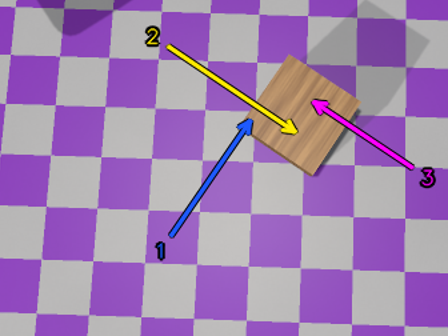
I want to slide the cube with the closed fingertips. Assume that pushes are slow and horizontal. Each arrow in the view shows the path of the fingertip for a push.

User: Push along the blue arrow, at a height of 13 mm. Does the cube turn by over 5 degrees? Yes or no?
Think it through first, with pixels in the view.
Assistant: The push goes from [171, 235] to [249, 121].
In the view, it goes mostly up.
The center of mass is at [300, 118].
The push's line passes left of the center of mass.
Pushing up, left of the center of mass, turns it clockwise.
Answer: Yes
